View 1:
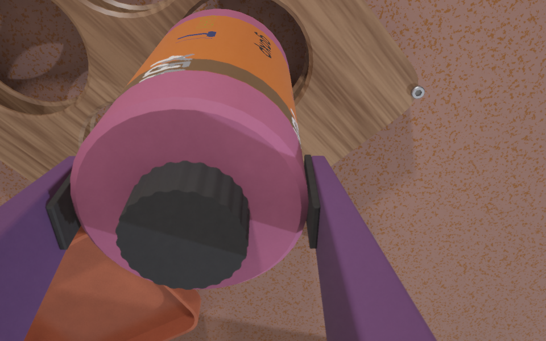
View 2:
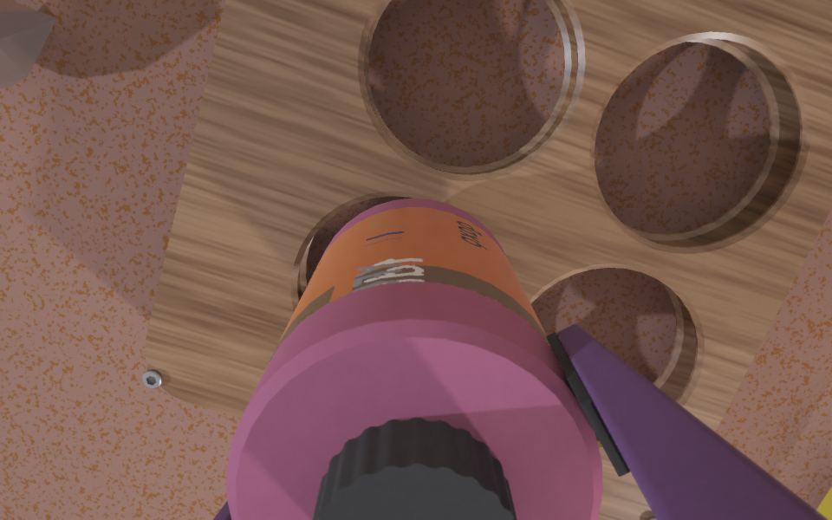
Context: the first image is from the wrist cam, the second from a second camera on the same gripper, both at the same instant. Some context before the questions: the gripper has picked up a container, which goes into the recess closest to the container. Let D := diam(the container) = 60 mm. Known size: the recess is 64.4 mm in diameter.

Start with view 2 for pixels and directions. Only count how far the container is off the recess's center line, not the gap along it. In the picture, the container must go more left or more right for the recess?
More left
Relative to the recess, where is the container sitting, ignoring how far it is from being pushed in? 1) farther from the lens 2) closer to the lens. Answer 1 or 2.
2
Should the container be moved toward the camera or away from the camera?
away from the camera
